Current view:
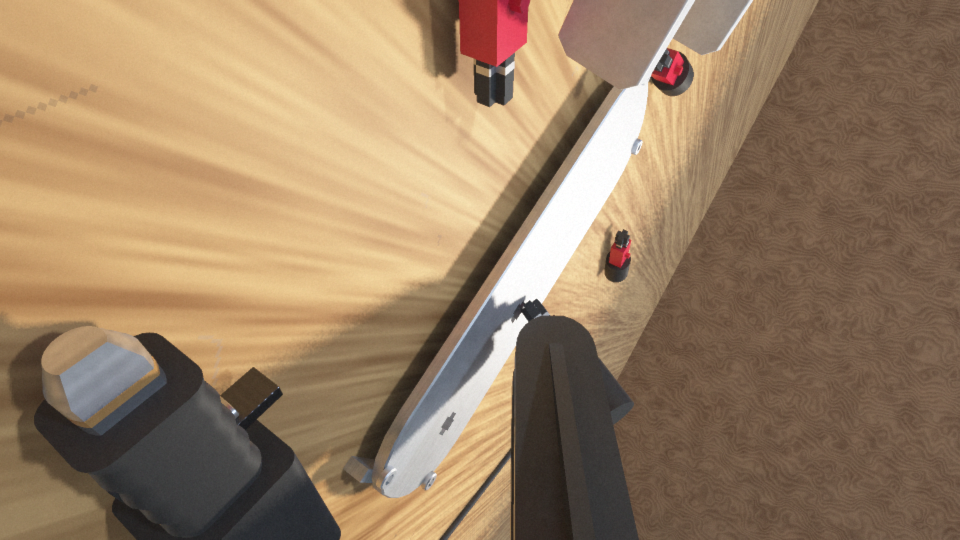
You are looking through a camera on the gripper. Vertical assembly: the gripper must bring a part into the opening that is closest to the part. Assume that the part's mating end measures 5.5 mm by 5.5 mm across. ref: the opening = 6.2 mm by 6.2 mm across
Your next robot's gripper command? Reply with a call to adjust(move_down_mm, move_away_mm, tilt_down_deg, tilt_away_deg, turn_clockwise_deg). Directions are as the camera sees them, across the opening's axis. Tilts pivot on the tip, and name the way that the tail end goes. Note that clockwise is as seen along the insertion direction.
adjust(3.0, -2.3, -22, 15, 8)
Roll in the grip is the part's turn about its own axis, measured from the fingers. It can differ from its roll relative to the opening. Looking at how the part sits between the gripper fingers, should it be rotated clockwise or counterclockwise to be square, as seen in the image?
Clockwise
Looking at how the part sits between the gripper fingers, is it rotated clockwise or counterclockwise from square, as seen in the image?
Counterclockwise
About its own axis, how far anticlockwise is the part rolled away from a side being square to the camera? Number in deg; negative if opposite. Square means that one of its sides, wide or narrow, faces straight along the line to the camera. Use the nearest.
4
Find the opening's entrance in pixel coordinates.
(517, 312)
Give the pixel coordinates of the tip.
(529, 305)
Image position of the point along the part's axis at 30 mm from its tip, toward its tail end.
(597, 398)
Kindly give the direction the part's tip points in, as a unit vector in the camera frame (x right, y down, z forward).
[-0.47, -0.68, 0.56]
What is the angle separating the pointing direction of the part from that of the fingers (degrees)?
28 deg
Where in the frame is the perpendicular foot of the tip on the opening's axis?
(522, 314)
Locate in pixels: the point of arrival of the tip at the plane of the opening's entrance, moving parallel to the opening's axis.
(525, 303)
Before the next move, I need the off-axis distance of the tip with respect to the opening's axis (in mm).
3.8 mm
